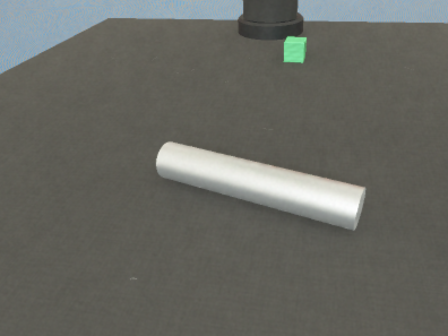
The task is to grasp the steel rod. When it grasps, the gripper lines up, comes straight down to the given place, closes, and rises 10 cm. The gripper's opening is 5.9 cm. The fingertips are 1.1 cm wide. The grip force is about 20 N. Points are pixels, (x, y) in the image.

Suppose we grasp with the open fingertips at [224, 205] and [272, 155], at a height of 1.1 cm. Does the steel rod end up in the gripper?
Yes
